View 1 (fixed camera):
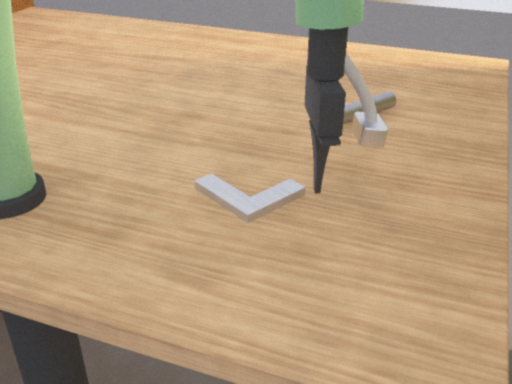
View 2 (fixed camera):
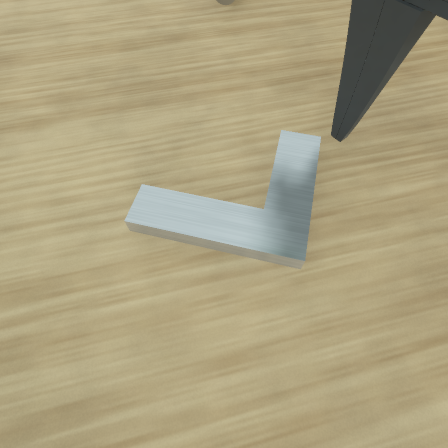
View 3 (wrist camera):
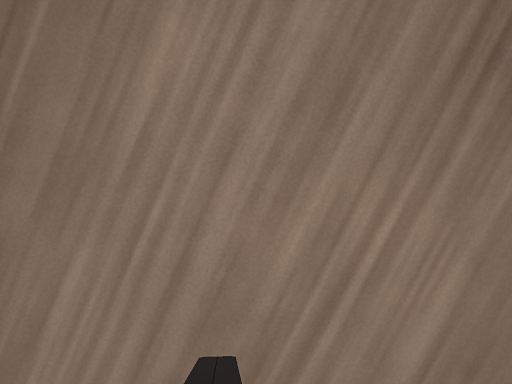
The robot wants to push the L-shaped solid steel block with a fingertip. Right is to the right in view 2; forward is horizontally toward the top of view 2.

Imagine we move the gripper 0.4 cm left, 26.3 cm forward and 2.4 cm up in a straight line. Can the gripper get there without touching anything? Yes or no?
Yes
